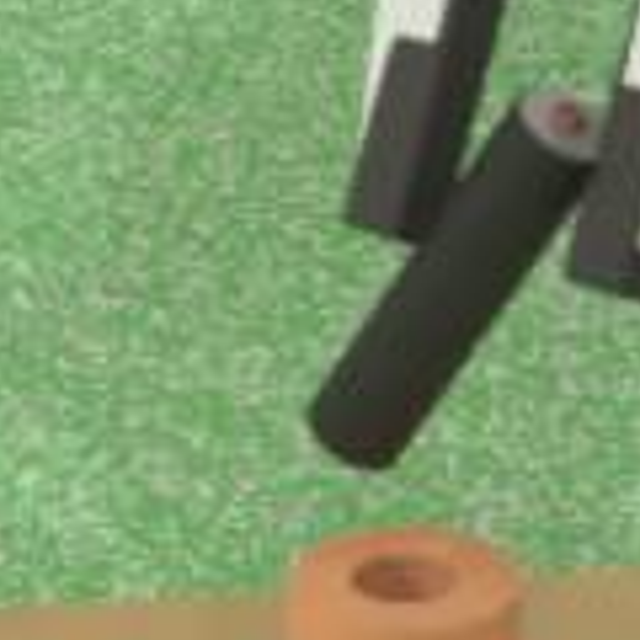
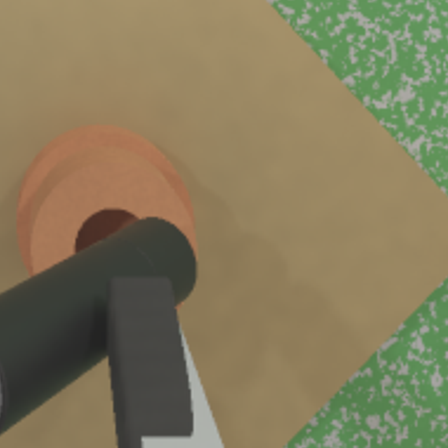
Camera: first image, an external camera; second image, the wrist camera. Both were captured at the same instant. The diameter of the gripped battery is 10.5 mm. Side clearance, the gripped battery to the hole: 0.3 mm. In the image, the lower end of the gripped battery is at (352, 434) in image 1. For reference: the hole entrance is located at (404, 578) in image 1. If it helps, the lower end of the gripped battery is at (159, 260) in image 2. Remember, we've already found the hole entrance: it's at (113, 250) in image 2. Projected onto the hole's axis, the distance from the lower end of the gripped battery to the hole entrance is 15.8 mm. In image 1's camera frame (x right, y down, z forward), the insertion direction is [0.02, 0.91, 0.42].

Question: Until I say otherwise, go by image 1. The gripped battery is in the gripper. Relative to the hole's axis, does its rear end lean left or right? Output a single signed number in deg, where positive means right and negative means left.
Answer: +27
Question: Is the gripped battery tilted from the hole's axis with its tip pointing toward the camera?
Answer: no
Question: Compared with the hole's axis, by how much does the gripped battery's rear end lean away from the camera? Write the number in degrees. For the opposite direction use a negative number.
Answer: -18
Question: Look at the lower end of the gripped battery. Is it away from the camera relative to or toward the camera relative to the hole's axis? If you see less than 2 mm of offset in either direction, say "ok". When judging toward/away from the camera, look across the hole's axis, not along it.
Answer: ok
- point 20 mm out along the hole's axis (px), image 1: (403, 396)
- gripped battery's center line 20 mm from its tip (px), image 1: (446, 297)
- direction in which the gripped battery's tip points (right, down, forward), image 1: [-0.44, 0.66, 0.61]
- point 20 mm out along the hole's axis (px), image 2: (128, 292)
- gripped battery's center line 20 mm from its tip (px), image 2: (83, 308)
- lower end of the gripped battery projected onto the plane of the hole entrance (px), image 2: (144, 230)
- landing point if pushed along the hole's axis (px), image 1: (353, 576)
